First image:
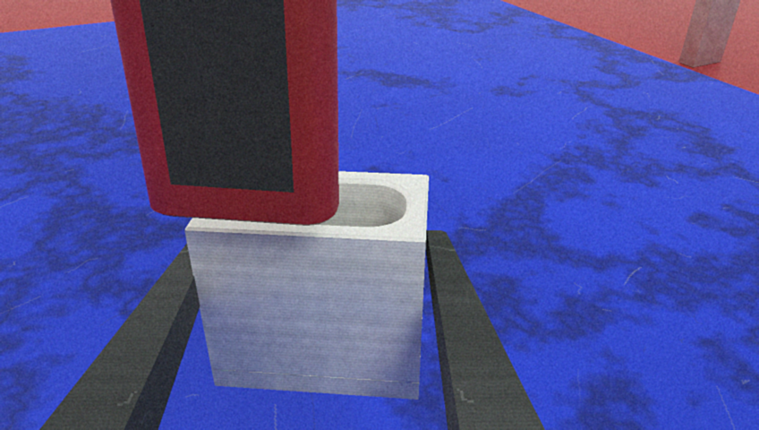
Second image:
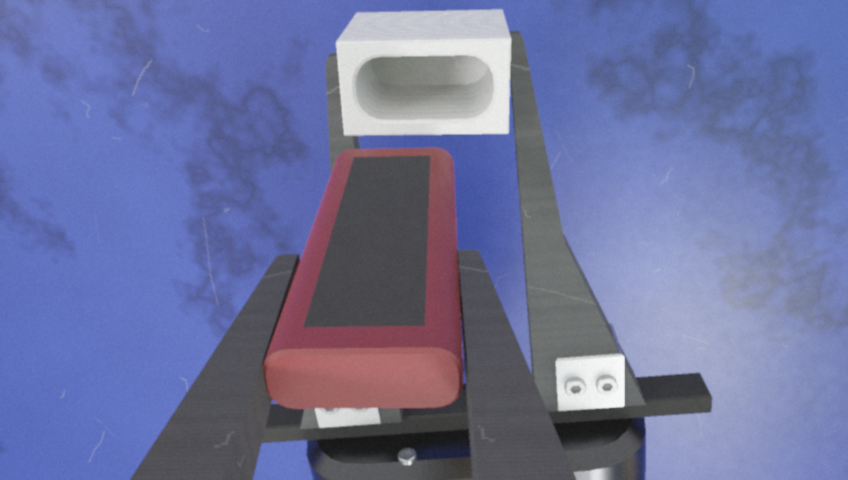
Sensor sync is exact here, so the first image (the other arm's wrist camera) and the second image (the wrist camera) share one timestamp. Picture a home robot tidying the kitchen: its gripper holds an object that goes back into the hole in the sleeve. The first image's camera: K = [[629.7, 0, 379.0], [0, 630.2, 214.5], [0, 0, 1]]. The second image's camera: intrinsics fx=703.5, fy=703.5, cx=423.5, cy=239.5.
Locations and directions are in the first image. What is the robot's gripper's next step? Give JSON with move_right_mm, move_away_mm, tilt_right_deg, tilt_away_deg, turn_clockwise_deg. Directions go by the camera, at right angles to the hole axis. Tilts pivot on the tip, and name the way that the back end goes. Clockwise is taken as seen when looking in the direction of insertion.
{"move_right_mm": 9.8, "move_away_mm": 12.4, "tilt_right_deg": -1, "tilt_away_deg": 0, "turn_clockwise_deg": 0}
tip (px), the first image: x=245, y=204
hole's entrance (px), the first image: x=315, y=199
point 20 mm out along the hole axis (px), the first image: x=307, y=75
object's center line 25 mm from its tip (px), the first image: x=226, y=10
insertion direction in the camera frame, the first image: [0.00, 0.85, 0.52]
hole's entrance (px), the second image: x=424, y=89
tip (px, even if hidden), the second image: x=394, y=168
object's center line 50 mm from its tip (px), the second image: x=374, y=299
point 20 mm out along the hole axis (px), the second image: x=419, y=120
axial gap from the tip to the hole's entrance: 7 mm
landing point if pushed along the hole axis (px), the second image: x=397, y=155
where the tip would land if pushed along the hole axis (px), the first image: x=251, y=250
